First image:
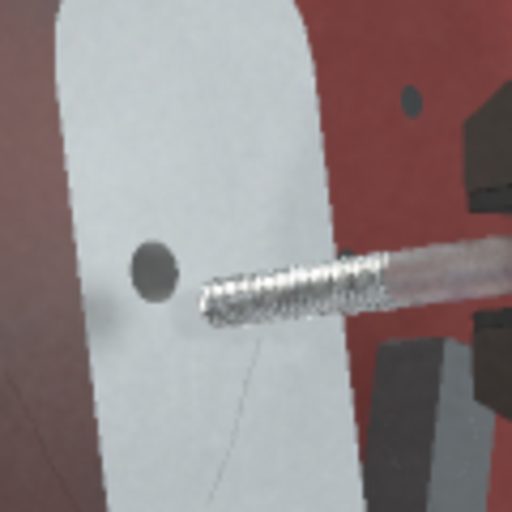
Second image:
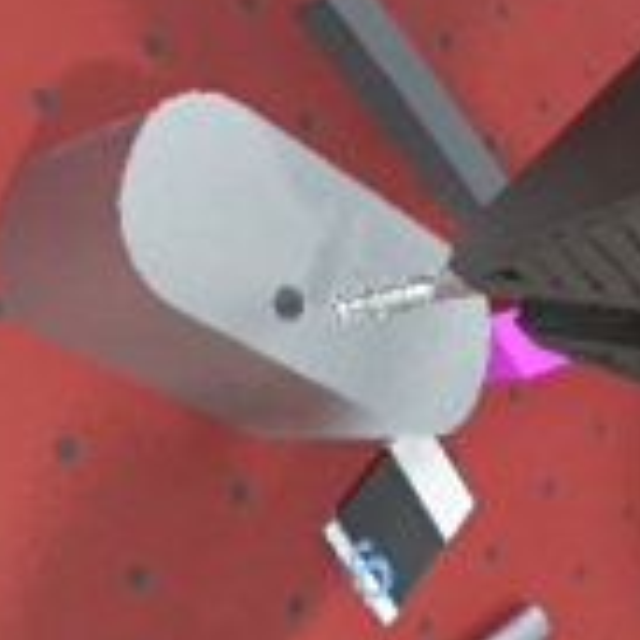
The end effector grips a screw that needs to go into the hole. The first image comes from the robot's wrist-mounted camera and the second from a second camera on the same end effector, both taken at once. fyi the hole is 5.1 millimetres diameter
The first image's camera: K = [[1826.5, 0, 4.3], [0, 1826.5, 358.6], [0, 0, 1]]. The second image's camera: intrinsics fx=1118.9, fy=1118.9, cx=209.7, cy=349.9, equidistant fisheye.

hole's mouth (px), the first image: (154, 272)
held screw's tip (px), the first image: (215, 303)
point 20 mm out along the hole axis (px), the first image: (343, 247)
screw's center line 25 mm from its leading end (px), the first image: (493, 266)
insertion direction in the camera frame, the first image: [-0.60, 0.05, 0.80]
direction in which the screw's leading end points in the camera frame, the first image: [-0.65, 0.08, 0.76]
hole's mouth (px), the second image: (289, 303)
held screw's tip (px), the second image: (340, 309)
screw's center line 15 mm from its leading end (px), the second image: (427, 289)
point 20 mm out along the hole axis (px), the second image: (401, 287)
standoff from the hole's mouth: 7 mm
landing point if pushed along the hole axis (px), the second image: (305, 314)
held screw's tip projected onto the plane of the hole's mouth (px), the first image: (157, 309)
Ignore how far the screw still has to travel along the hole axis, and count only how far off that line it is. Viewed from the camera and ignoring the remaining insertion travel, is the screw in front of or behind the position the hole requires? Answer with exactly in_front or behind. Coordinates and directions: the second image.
behind
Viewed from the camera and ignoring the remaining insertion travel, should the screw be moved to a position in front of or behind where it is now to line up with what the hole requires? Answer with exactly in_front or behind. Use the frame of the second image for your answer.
in_front
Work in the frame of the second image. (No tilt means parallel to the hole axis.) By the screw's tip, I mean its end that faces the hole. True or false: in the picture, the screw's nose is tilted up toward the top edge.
False
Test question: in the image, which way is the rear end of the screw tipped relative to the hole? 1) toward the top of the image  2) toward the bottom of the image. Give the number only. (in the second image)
1
